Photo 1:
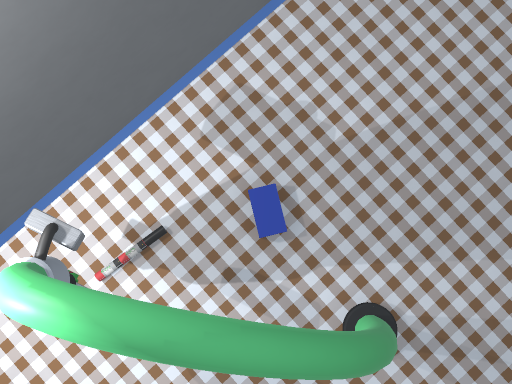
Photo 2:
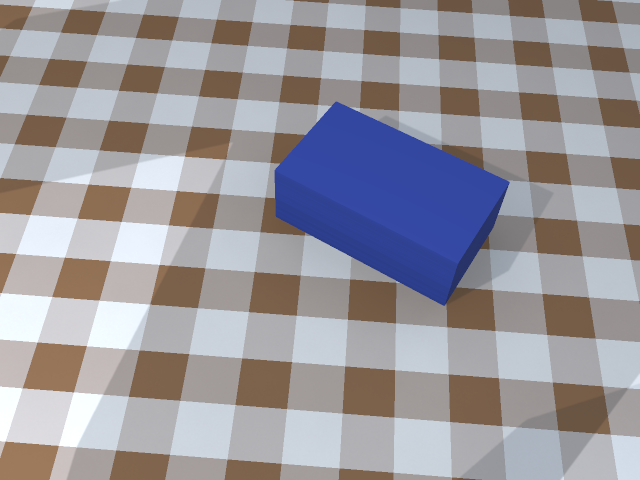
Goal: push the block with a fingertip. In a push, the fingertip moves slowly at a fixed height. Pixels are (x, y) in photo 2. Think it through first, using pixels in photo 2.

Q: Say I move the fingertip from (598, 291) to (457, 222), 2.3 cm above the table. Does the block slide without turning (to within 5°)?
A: Center of mass: (388, 200)
The line of the push goes through the center of mass.
That leaves almost no lever to turn it.
Answer: Yes
